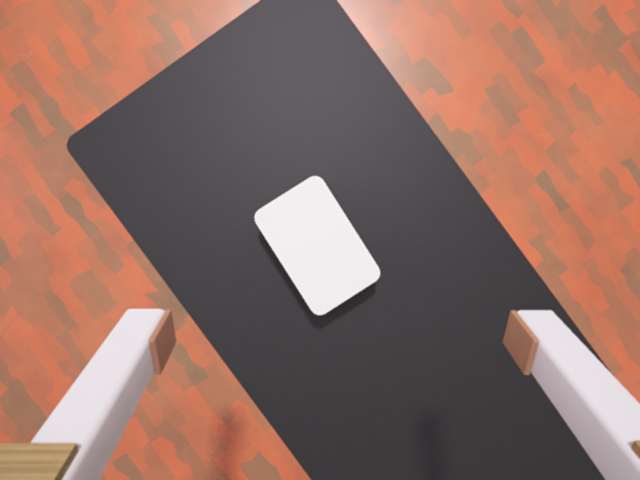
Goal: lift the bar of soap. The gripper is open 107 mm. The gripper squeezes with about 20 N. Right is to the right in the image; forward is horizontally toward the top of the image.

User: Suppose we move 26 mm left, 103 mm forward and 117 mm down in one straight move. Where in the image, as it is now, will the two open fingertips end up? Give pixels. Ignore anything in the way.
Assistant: (196, 118) and (371, 120)

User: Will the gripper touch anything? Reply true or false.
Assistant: false
